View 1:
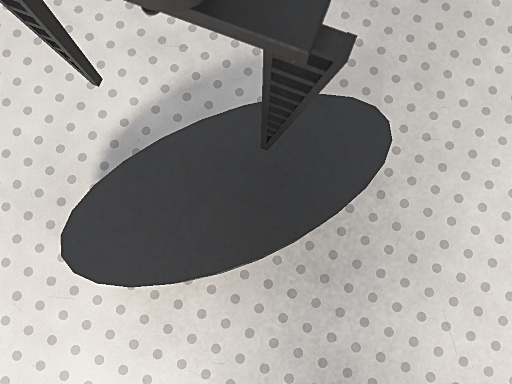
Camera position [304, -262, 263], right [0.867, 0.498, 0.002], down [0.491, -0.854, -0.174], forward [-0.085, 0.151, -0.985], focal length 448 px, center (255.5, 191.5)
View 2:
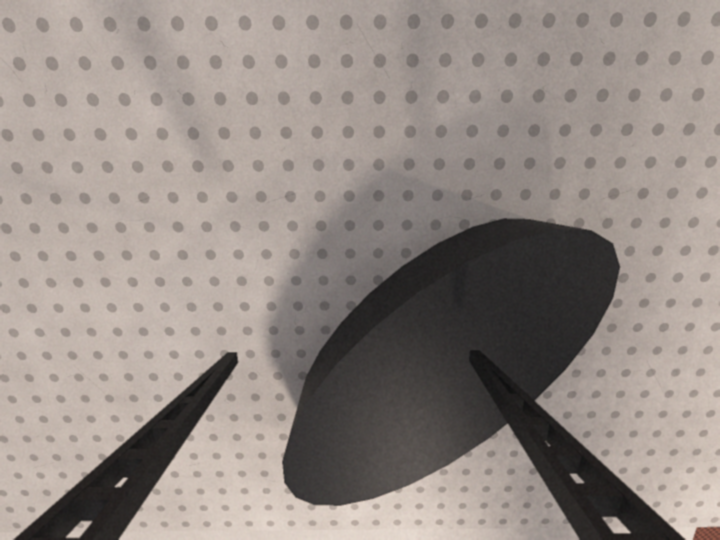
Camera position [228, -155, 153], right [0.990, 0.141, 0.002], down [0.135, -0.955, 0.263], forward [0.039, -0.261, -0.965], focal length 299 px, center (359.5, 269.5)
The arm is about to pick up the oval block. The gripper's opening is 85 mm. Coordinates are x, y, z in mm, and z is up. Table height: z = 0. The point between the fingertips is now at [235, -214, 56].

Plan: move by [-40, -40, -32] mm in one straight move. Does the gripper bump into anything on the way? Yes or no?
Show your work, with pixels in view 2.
Path of the gripper's tip: [353, 356] to [264, 383]
Height above the table: 56 mm to 24 mm
After 28 mm, a finger hits the oval block at [408, 364].
Answer: Yes
